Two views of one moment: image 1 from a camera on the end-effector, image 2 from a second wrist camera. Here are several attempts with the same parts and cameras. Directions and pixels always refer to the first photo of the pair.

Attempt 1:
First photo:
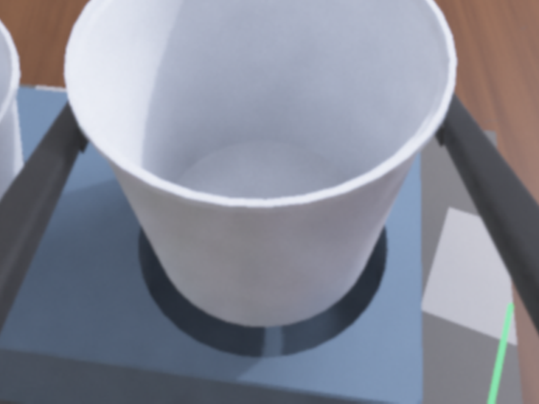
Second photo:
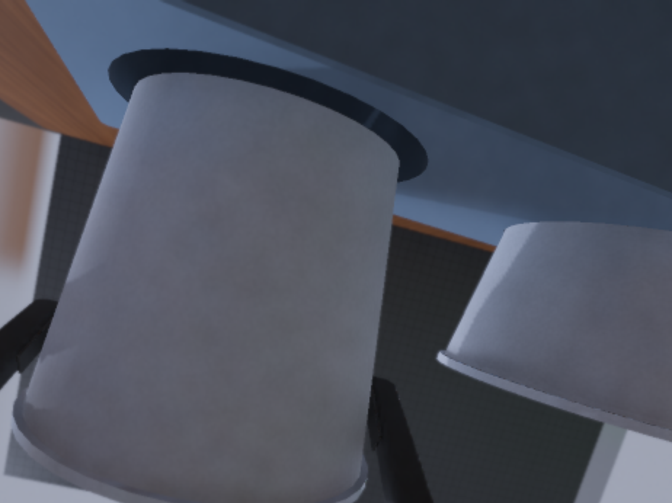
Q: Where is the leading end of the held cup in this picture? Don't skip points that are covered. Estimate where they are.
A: (263, 224)
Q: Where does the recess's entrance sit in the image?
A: (262, 234)

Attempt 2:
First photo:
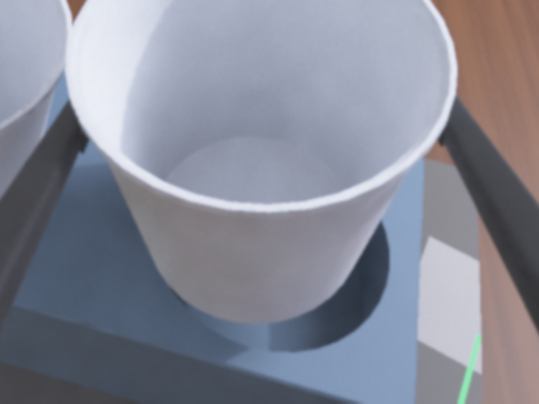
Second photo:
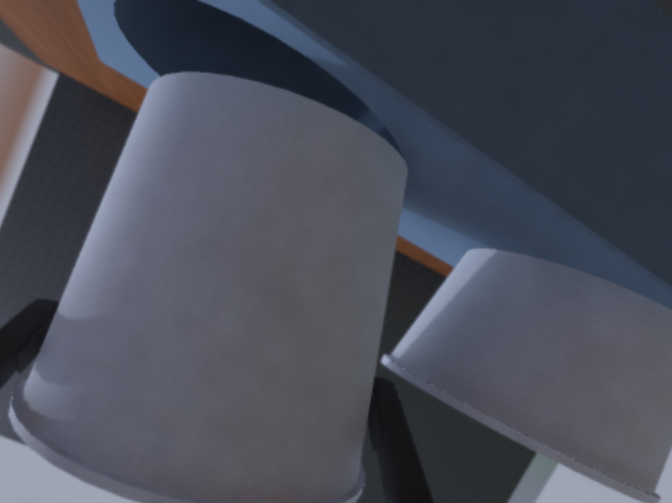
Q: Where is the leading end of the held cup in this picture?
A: (254, 220)
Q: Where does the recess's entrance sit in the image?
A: (273, 233)

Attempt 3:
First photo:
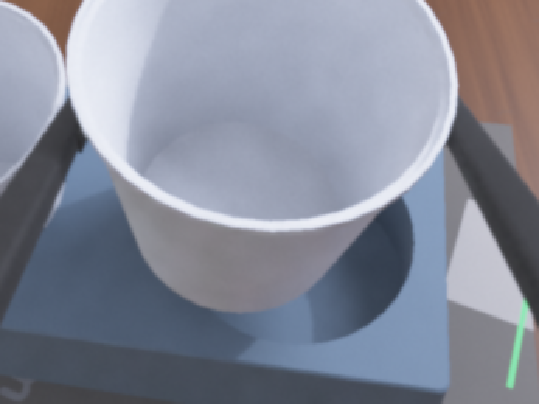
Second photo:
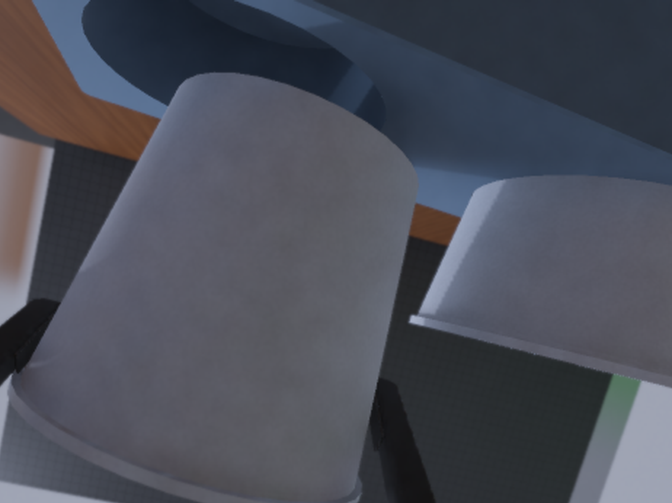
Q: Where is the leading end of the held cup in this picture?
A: (238, 208)
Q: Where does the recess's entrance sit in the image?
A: (295, 228)

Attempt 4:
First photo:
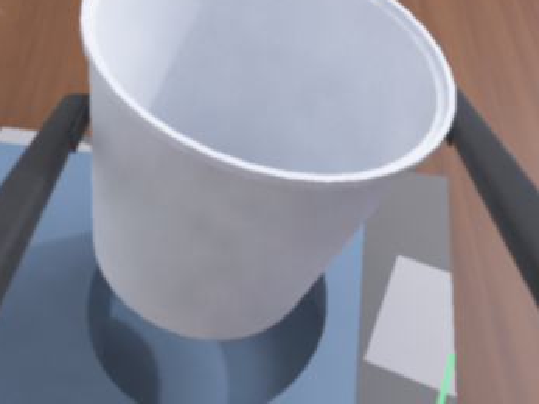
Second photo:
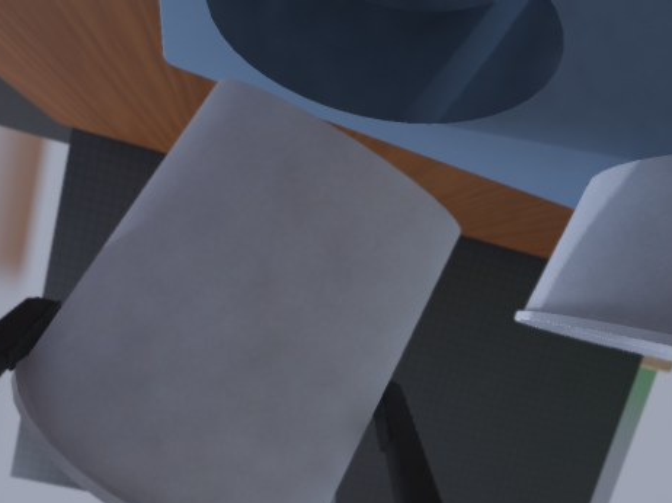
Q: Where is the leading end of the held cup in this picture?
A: (203, 239)
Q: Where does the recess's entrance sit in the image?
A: (207, 294)
